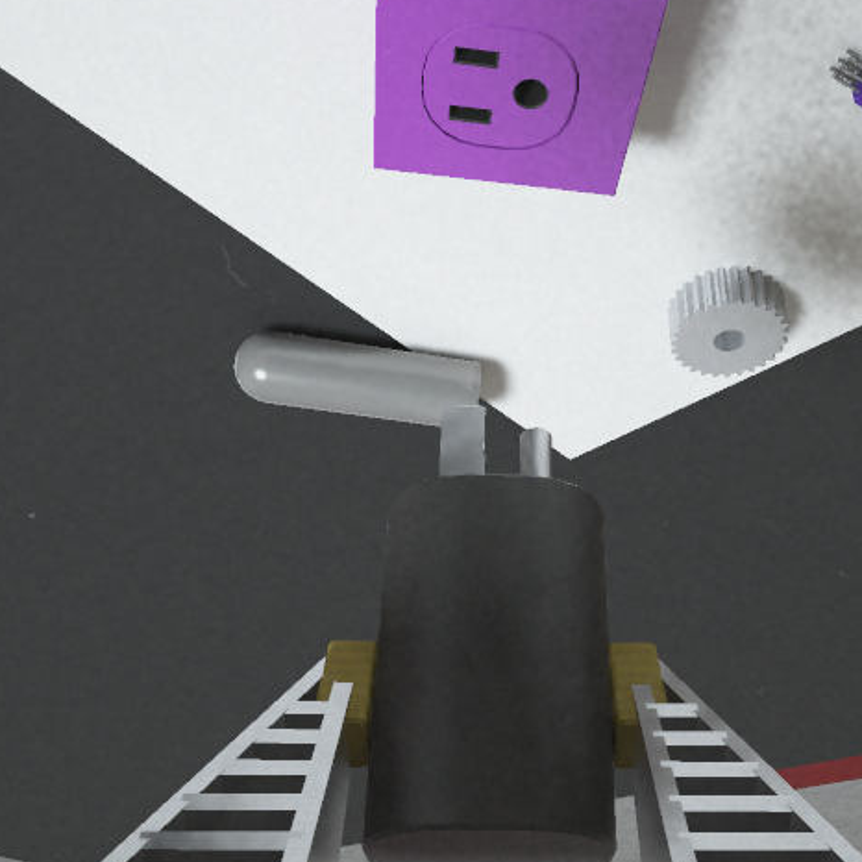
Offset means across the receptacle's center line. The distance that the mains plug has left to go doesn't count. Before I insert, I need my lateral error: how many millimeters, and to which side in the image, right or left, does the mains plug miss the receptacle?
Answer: 1 mm, right

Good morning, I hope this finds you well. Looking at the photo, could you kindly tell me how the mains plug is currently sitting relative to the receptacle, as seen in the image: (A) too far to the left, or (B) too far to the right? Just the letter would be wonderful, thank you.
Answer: B

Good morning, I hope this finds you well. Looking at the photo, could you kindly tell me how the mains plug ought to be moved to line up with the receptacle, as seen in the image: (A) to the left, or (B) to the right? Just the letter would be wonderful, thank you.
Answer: A

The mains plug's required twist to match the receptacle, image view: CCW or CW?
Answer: CW

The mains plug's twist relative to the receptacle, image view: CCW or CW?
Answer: CCW
